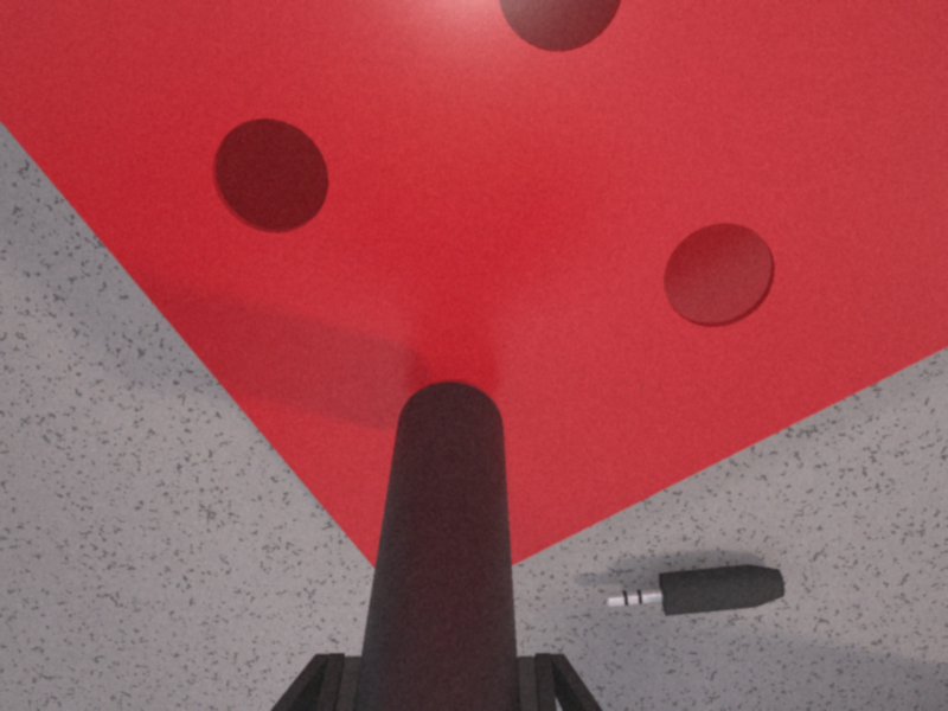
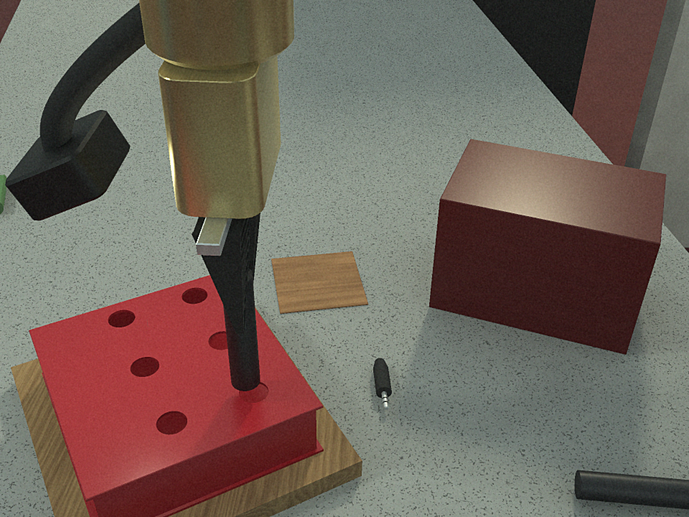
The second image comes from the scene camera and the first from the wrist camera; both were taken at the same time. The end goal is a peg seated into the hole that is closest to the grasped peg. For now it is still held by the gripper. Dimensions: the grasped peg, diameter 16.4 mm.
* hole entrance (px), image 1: (451, 424)
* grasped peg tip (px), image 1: (450, 429)
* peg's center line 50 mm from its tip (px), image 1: (439, 667)
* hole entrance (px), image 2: (253, 391)
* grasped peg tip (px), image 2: (245, 380)
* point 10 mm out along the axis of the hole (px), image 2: (252, 379)
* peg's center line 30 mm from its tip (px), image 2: (242, 341)
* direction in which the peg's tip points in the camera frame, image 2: [-0.01, 0.80, 0.60]
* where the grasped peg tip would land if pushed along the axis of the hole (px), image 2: (246, 391)
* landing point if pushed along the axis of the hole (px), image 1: (451, 402)

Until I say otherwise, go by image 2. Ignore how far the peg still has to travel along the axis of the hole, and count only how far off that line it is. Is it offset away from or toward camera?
Away

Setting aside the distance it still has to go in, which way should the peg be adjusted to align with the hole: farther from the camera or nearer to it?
Nearer

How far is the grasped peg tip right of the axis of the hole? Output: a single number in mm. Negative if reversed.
-4.0

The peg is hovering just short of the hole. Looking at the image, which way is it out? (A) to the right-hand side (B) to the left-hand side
B

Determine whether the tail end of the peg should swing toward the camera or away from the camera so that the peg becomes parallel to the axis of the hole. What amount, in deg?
0°
